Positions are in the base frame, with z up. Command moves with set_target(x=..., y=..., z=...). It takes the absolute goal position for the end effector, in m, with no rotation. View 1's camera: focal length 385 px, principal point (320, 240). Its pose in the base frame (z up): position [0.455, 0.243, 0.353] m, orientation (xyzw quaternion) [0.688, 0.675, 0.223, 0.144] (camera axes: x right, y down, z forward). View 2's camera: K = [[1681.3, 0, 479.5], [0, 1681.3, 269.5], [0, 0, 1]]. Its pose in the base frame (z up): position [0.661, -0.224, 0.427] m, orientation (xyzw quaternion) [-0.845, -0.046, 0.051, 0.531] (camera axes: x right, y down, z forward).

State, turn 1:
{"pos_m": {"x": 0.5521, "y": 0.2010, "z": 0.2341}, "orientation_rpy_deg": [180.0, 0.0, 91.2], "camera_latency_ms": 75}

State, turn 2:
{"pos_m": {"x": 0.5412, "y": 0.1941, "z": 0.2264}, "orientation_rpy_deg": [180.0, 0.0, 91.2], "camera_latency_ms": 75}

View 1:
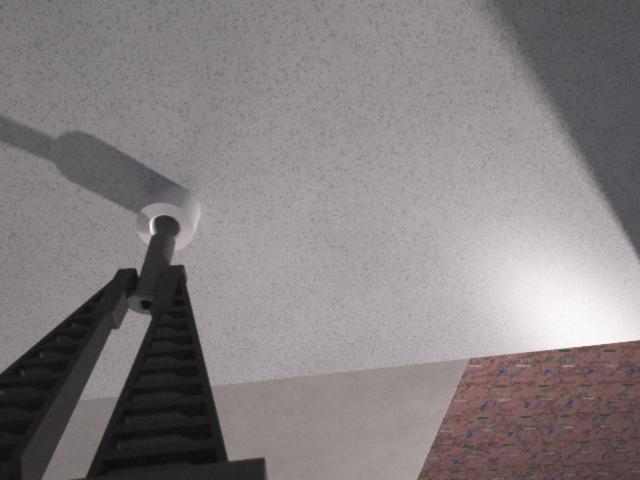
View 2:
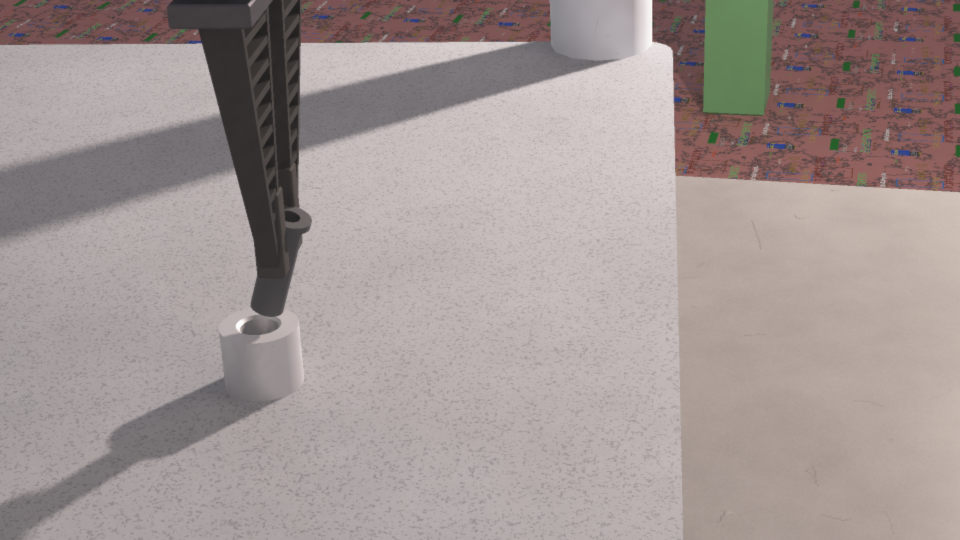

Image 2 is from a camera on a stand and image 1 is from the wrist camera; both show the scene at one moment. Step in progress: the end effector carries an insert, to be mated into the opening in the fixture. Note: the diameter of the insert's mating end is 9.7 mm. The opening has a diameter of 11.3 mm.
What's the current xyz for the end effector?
{"x": 0.5412, "y": 0.1941, "z": 0.2264}
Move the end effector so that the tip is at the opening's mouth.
set_target(x=0.5382, y=0.1941, z=0.2207)
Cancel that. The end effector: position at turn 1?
{"x": 0.5521, "y": 0.2010, "z": 0.2341}
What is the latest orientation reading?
[180.0, 0.0, 91.2]
